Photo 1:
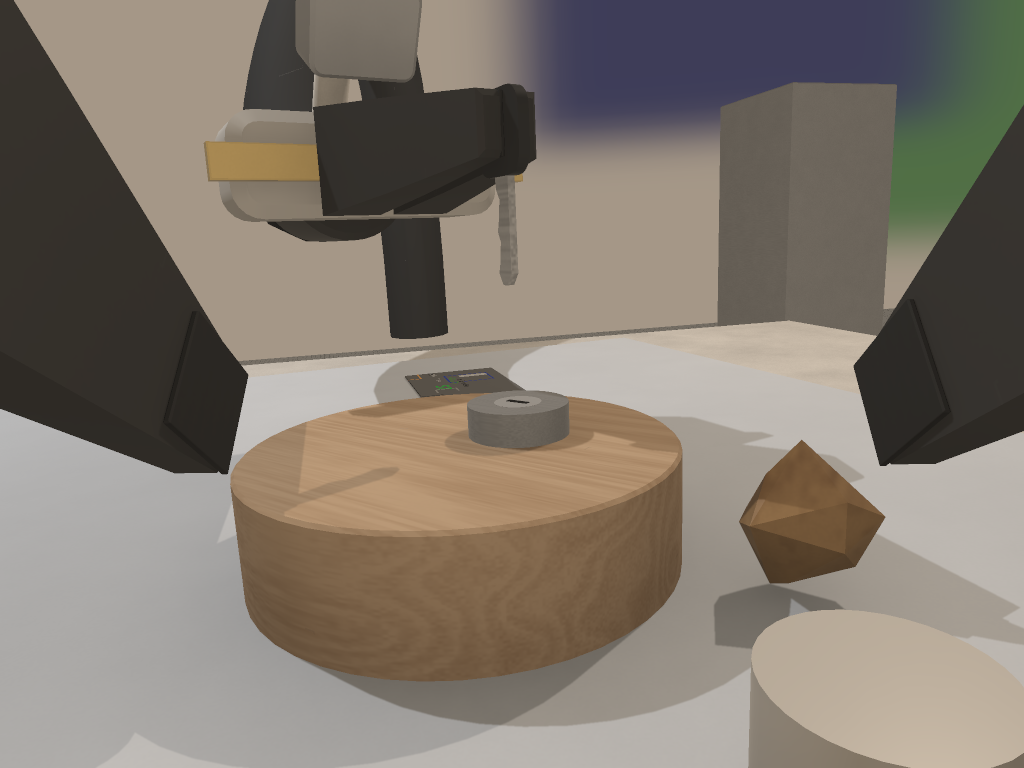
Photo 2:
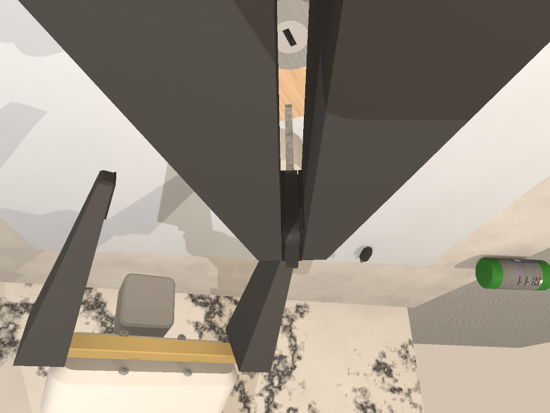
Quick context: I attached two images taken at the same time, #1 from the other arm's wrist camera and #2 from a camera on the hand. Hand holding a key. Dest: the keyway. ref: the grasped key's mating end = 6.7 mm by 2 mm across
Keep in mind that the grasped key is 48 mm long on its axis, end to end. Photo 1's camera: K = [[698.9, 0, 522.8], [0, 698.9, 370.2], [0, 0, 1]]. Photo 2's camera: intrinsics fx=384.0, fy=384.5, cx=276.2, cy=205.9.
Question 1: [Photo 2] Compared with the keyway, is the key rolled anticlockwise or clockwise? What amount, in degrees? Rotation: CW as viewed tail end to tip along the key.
clockwise, 25 degrees
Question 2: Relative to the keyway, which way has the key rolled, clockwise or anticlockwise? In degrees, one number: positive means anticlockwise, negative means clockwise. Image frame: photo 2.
-25
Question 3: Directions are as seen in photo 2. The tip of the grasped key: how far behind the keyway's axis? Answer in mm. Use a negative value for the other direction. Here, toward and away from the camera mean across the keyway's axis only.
0
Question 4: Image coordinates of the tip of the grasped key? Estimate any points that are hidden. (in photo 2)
[288, 106]
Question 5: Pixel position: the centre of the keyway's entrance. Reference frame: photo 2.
[289, 37]
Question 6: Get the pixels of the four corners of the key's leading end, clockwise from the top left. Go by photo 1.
[503, 285], [510, 284], [514, 284], [507, 285]
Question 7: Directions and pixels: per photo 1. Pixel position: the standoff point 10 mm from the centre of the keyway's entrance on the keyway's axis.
[516, 365]
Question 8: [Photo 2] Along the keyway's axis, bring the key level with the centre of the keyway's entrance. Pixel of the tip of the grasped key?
[286, 36]
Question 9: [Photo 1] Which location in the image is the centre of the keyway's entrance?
[517, 401]
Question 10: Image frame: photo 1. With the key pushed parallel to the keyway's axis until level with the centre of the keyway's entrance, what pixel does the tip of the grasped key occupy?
[513, 402]
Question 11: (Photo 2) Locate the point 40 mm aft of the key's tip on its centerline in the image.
[291, 229]
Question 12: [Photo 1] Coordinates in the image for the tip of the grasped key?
[508, 284]
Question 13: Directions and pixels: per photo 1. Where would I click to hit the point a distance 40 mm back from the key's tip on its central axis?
[502, 122]
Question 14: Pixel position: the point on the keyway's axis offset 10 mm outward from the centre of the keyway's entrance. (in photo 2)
[290, 58]
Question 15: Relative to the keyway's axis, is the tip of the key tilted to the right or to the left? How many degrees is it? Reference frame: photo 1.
0 degrees
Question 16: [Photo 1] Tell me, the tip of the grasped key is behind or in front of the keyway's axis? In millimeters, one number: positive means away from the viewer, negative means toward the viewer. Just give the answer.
0
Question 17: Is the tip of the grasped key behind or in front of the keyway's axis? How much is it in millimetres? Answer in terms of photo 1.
0 mm
